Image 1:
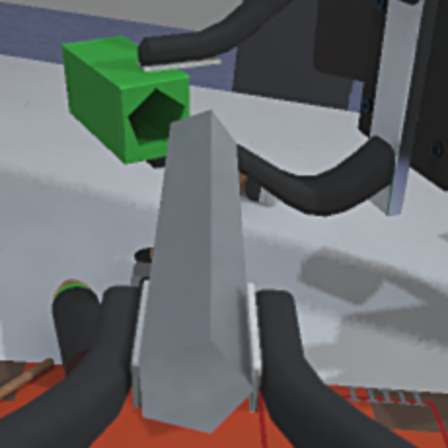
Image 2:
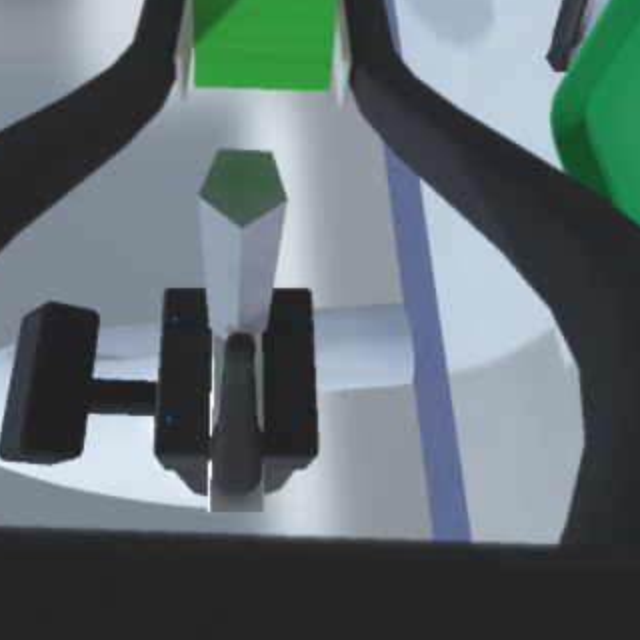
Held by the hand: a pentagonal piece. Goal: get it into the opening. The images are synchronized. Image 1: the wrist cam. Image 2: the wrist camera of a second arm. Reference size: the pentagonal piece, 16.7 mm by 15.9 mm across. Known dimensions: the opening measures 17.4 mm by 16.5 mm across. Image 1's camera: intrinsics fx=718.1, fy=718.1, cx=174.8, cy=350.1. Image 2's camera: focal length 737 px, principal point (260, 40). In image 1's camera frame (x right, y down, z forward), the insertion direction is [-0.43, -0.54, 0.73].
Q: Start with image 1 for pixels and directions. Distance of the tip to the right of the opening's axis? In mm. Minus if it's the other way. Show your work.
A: Tip at (200, 143), opening at (157, 121)
Gap along the axis ≈ 26.9 mm
Pushed straight in, it lands at (156, 110)
Its miss has a component of 0.9 px to the left
Scale that way ≈ 3.36 px/mm
Offset = 0.9 / 3.36 = 0.3 mm
Answer: -0.3

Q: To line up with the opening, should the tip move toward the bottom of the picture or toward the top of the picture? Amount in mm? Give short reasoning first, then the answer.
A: Tip at (200, 143), opening at (157, 121)
Gap along the axis ≈ 26.9 mm
Pushed straight in, it lands at (156, 110)
Its miss has a component of 10.5 px toward the top of the picture
Scale that way ≈ 3.63 px/mm
Offset = 10.5 / 3.63 = 2.9 mm
Answer: down, 2.9 mm

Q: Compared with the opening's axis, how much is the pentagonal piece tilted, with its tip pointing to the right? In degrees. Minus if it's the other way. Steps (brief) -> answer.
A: Tip at (200, 143)
50 mm back along its center line: (196, 236)
If it were straight, that would be at (315, 227)
The difference has a component of 106.3 px to the left
At about 4.6 px/mm, that's 106.3 / 4.6 = 23.1 mm
Its rear end leans asin(23.1 / 50) = 28° that way, so its tip points to the right
Answer: 28

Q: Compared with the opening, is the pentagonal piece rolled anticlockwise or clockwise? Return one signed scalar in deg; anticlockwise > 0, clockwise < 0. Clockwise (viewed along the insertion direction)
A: -18
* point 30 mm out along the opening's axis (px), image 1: (206, 158)
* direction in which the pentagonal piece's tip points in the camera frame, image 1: [0.04, -0.59, 0.81]
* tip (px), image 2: (243, 184)
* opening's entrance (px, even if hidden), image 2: (263, 59)
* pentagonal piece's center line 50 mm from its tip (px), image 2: (240, 269)
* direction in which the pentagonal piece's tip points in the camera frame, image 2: [0.03, -0.57, -0.82]
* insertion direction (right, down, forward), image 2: [0.02, -0.89, -0.46]
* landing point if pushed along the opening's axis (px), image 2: (246, 58)

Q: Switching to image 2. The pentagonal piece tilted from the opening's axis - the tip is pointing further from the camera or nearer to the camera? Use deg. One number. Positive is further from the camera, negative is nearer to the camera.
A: -28

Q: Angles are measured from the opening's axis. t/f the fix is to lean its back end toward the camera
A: true

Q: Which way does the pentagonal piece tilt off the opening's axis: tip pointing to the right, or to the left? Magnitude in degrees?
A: right, 1°
